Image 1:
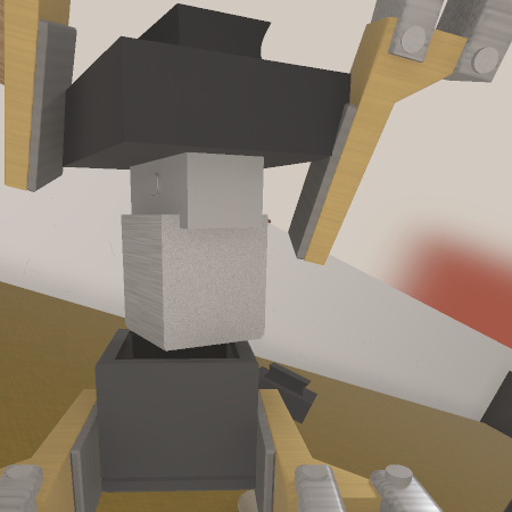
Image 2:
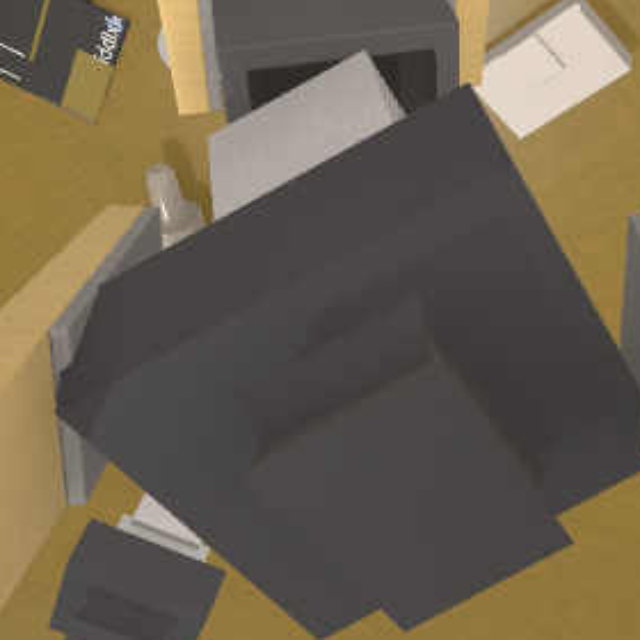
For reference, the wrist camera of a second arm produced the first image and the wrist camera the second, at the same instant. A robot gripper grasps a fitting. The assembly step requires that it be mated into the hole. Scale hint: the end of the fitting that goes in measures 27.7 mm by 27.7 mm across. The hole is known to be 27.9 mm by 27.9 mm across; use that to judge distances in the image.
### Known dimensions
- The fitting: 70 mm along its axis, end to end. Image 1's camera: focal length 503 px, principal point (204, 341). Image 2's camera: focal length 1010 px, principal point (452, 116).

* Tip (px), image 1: (192, 333)
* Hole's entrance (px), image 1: (178, 343)
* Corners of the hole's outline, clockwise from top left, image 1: (132, 332), (226, 331), (235, 357), (119, 358)
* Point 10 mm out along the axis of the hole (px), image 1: (178, 306)
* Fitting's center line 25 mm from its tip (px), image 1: (191, 238)
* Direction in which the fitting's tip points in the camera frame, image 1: [0.00, 0.97, 0.24]
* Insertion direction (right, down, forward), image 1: [0.00, 0.97, 0.24]
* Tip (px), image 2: (328, 151)
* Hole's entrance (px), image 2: (348, 138)
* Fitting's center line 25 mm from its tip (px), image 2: (353, 245)
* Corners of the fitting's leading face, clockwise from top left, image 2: (213, 133), (361, 51), (435, 168), (299, 242)
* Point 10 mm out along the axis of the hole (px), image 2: (358, 172)
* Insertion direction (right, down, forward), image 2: [-0.24, -0.50, 0.83]
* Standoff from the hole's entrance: 0.0026 m
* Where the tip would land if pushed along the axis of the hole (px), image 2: (326, 143)
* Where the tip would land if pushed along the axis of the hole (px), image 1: (192, 343)
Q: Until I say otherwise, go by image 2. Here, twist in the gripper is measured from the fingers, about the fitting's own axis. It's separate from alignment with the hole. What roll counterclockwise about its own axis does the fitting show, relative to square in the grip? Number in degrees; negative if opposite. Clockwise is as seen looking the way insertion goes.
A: 27
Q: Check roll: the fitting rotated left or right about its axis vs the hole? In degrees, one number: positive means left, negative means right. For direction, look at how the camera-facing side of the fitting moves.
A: 25
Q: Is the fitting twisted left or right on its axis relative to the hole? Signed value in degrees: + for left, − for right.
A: 25
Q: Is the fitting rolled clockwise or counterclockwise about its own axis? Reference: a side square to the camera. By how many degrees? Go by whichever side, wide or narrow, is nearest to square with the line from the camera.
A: 17° counterclockwise
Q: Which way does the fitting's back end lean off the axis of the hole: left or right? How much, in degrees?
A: 0°
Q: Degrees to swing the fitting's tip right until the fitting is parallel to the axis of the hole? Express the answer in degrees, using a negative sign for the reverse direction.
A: 0
